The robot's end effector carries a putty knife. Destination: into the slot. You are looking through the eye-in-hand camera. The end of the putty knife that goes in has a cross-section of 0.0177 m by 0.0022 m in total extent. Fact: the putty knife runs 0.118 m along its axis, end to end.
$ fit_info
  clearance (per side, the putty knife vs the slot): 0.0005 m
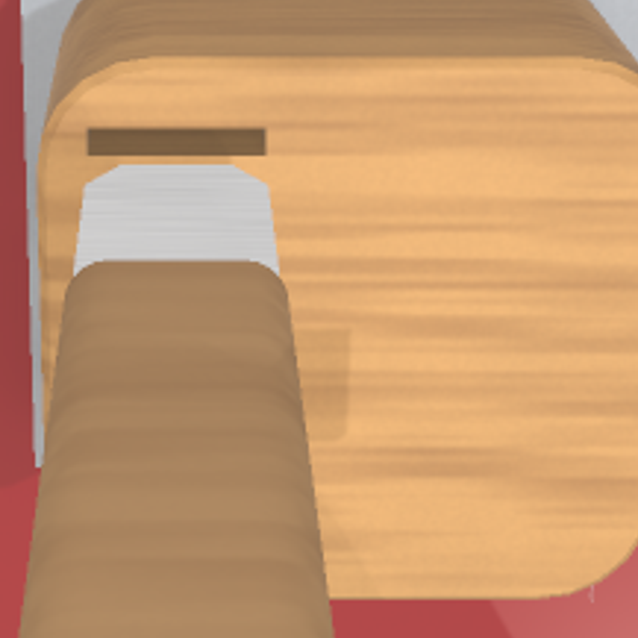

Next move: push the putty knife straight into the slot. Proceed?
Yes. It's lined up and straight, so slide it straight in.
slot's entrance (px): [176, 142]
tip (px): [176, 169]
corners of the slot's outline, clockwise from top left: [86, 127], [265, 127], [265, 156], [87, 156]
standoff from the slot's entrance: 8.9 mm
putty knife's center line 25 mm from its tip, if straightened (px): [176, 259]
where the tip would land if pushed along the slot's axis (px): [176, 142]
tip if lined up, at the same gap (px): [176, 169]
